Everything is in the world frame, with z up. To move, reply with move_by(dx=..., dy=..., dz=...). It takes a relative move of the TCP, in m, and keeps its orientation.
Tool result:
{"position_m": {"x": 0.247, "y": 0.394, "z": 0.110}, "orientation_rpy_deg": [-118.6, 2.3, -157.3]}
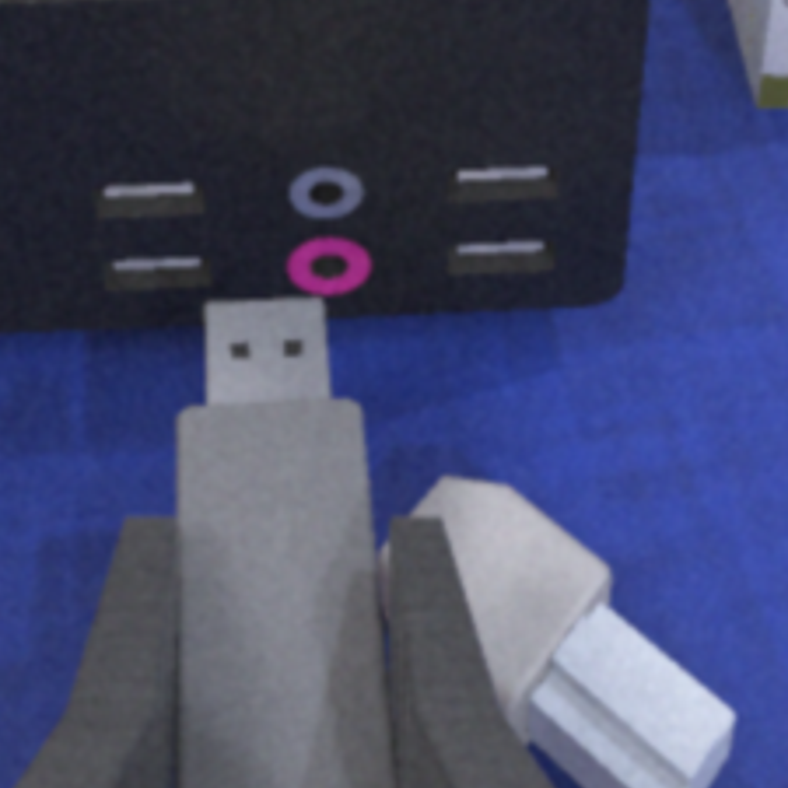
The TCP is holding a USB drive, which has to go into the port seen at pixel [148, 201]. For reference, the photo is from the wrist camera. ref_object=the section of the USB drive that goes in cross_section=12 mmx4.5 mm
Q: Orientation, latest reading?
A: [-118.6, 2.3, -157.3]
